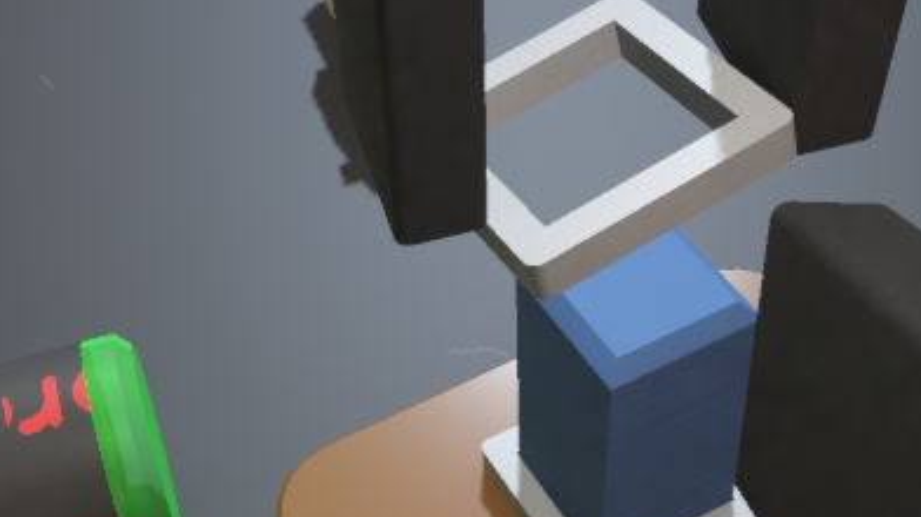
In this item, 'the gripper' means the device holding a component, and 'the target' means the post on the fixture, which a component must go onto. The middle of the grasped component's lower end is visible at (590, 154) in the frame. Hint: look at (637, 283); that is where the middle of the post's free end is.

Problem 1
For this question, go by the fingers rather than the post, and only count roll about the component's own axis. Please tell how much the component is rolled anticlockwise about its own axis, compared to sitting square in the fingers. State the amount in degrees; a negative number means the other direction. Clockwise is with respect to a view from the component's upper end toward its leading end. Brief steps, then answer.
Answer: Across its leading end, its midline runs from (466, 224) to (711, 85)
Square in the fingers, that would run from (454, 206) to (727, 101)
So it's rolled about 13° anticlockwise
So: 13

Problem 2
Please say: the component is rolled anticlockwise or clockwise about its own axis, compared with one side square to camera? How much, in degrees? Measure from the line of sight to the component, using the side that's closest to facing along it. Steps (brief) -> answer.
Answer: Across its leading end, its midline runs from (466, 224) to (711, 85)
Square to the camera, that would run from (449, 188) to (736, 118)
So it's rolled about 24° anticlockwise
So: anticlockwise, 24°

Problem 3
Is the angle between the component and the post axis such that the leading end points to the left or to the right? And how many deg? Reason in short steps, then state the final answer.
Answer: Leading end at (590, 154)
10 mm back along its center line: (570, 72)
If it were straight, that would be at (593, 71)
The difference has a component of 22.5 px to the left
At about 11.47 px/mm, that's 22.5 / 11.47 = 2.0 mm
Its upper end leans asin(2.0 / 10) = 12° that way, so its leading end points to the right
So: right, 12°

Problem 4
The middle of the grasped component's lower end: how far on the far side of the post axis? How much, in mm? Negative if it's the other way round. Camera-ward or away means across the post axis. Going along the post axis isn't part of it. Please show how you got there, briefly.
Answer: Leading end at (590, 154), post at (637, 283)
Gap along the axis ≈ 26.8 mm
Pushed straight on, it lands at (583, 337)
Its miss has a component of 56.5 px nearer to the camera
Scale that way ≈ 7.01 px/mm
Offset = 56.5 / 7.01 = 8.1 mm
So: -8.1

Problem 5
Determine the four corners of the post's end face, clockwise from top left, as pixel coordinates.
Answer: (540, 266), (656, 214), (738, 301), (617, 358)

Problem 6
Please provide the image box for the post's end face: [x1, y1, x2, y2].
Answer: [540, 214, 738, 358]

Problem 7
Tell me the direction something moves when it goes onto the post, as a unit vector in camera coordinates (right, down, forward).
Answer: [0.12, 0.67, 0.74]

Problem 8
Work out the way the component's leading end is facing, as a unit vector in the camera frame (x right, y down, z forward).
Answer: [0.31, 0.67, 0.67]

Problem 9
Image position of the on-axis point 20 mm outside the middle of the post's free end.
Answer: (647, 149)
